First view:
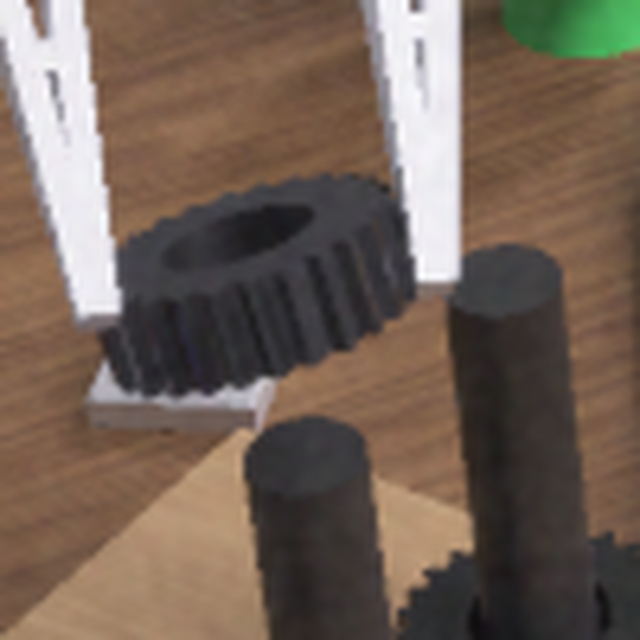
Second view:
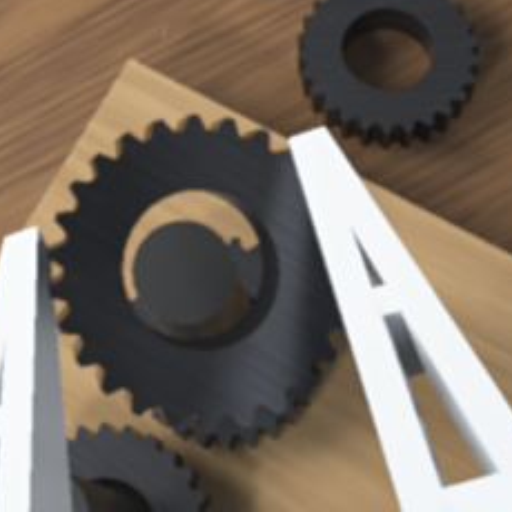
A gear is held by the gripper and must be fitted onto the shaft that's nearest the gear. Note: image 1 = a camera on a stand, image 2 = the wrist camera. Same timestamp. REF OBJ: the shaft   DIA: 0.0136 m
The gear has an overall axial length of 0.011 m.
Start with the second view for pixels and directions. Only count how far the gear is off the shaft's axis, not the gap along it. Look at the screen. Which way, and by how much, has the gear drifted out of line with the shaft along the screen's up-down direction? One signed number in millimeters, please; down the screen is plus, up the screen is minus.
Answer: +2.6 mm
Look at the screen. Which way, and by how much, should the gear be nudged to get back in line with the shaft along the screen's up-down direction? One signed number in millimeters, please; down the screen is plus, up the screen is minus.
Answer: -2.6 mm
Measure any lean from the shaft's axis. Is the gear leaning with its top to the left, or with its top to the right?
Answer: Top to the right
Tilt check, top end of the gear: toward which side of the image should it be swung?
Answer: Left
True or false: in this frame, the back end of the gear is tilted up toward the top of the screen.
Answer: False
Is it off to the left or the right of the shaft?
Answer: right
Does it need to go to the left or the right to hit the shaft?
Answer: left
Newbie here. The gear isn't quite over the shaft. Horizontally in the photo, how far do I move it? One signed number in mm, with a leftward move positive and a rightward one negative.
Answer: +2.5 mm
